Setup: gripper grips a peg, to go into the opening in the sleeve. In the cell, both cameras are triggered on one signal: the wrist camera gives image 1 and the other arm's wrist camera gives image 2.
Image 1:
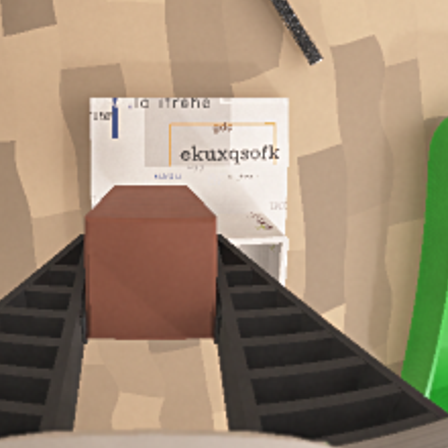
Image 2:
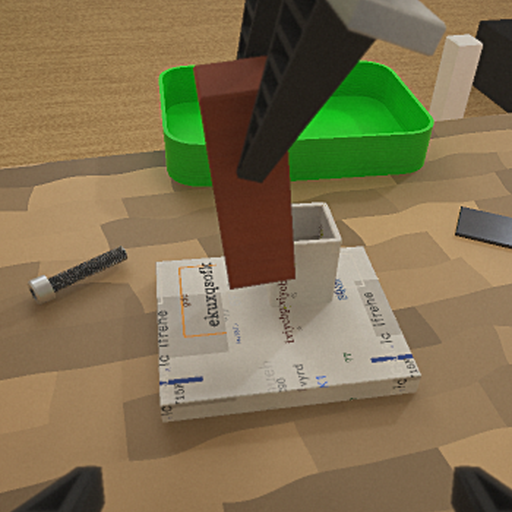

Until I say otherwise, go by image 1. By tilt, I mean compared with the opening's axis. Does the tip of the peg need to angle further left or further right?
Further right
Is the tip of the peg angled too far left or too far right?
Too far left
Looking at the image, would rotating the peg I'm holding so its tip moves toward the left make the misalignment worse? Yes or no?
Yes
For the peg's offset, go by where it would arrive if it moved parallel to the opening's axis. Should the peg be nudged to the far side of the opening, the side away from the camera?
Yes
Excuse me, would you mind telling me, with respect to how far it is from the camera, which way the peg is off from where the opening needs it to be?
Too near the camera
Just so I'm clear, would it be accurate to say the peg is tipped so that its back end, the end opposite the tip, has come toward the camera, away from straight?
Yes
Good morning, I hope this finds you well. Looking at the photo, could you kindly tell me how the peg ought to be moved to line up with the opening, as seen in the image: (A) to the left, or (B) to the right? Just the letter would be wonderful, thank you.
B
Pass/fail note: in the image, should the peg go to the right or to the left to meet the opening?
To the right
